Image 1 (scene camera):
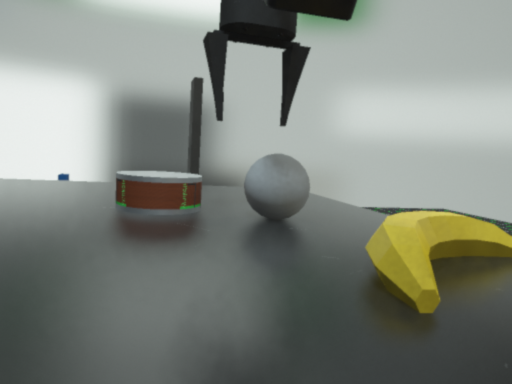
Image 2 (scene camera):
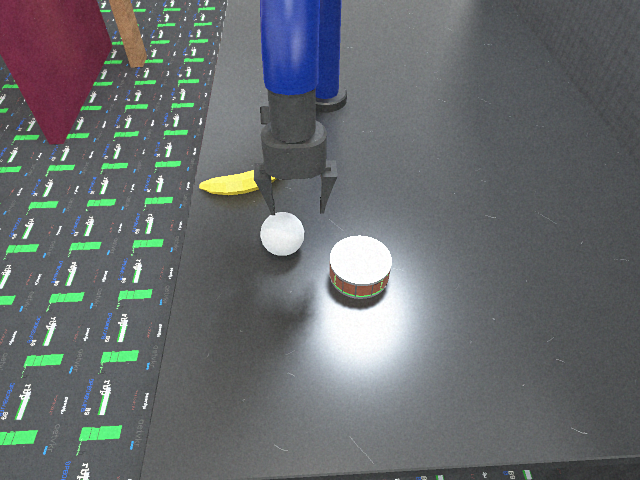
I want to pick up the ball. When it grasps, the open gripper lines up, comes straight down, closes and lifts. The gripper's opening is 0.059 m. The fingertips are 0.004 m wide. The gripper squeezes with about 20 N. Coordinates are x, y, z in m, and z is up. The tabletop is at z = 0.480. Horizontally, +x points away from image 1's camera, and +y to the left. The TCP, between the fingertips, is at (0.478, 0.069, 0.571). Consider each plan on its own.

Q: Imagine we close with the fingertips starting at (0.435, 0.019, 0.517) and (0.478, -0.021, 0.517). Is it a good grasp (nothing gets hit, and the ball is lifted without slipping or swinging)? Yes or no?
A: No

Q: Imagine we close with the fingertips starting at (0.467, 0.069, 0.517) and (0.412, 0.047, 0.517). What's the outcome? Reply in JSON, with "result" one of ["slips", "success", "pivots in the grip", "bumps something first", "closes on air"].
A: {"result": "bumps something first"}

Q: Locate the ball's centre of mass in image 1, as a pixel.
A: (277, 186)

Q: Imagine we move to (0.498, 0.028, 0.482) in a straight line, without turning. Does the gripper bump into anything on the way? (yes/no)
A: yes

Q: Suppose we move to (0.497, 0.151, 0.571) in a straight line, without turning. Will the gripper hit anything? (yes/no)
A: no
